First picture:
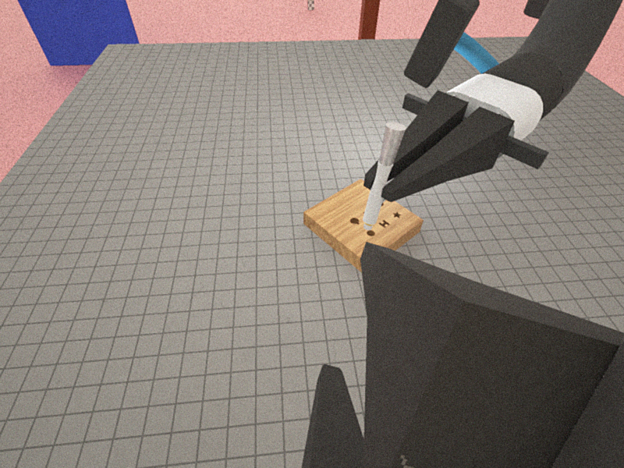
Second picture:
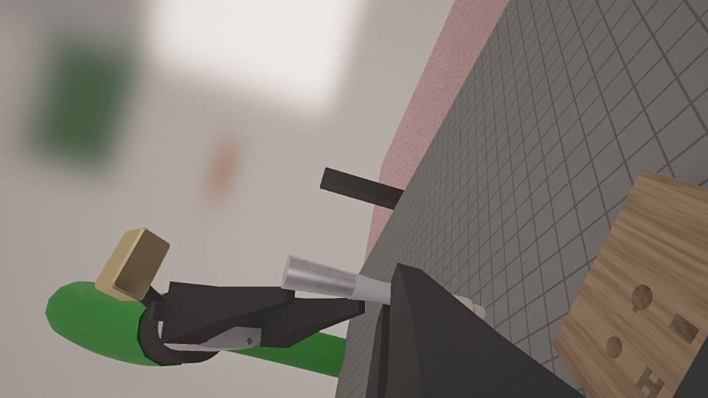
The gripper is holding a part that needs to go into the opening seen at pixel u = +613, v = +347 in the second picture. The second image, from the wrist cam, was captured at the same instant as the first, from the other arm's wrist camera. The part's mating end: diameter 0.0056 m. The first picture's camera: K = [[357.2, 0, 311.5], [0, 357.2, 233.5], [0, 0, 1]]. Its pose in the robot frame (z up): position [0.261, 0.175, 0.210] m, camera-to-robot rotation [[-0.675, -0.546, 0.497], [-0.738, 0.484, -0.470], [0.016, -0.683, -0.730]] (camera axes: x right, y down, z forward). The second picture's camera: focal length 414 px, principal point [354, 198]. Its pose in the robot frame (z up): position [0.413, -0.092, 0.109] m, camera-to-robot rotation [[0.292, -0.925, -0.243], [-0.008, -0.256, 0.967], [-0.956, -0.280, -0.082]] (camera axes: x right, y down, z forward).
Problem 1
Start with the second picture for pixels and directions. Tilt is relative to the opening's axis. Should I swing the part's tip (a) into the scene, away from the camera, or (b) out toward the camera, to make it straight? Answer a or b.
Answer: b
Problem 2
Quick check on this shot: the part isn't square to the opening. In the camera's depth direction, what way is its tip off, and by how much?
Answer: Away from the camera, 8.5°
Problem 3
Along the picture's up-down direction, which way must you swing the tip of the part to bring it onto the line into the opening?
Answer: Downward
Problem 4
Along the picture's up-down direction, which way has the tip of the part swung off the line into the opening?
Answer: Upward
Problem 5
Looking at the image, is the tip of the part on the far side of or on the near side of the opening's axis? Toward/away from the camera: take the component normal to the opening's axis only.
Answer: far side
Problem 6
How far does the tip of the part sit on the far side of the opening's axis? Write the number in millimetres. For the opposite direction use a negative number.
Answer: 25.1
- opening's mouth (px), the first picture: [370, 233]
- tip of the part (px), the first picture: [367, 227]
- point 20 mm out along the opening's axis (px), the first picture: [374, 214]
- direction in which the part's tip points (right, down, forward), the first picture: [-0.12, 0.76, 0.64]
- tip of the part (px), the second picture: [480, 314]
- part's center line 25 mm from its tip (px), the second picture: [415, 299]
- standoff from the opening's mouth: 30.2 mm
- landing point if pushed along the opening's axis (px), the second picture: [560, 336]
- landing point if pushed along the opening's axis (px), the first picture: [362, 257]
